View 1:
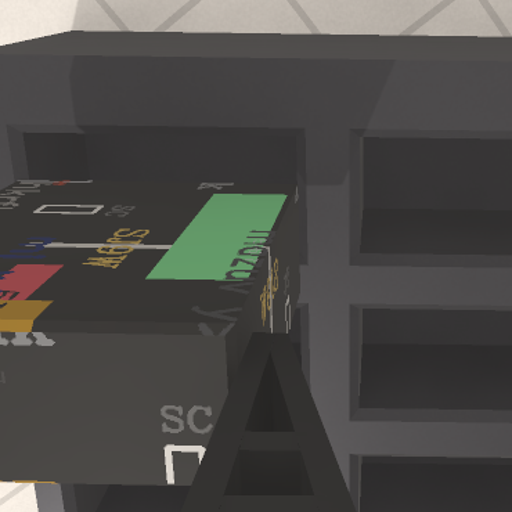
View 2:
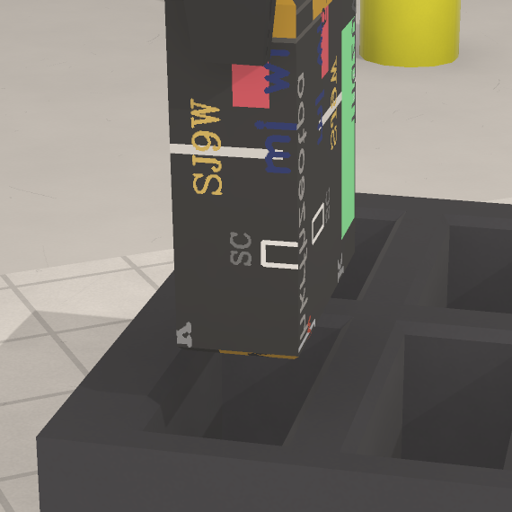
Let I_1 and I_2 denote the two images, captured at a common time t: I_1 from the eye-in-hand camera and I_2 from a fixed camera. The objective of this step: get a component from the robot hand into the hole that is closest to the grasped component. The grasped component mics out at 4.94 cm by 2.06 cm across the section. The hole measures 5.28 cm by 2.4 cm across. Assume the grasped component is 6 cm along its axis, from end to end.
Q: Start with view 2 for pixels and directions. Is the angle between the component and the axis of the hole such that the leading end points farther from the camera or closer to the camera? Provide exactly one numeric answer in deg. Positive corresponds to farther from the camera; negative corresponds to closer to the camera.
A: 0
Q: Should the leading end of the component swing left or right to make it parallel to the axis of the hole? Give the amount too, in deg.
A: 1 deg left
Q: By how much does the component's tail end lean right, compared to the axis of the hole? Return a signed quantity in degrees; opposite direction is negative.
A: -1
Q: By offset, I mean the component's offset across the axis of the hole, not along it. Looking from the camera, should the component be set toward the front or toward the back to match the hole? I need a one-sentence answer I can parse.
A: It should be set toward the front.
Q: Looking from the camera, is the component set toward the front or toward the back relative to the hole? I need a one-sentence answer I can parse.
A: It is set toward the back.
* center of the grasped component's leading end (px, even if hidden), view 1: (164, 235)
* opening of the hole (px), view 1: (161, 196)
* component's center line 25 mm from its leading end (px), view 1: (119, 287)
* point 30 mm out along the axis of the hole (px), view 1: (111, 250)
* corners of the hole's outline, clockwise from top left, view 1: (18, 134), (295, 138), (297, 255), (35, 252)
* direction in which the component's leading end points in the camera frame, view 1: [0.01, -0.32, 0.95]
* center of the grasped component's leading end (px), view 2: (272, 300)
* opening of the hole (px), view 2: (247, 368)
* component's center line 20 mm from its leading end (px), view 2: (270, 194)
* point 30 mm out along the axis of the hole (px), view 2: (247, 209)
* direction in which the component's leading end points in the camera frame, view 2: [0.01, 0.94, 0.34]
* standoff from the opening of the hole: 12.0 mm
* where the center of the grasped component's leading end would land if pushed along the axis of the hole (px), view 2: (272, 362)
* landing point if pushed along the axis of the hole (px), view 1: (180, 215)
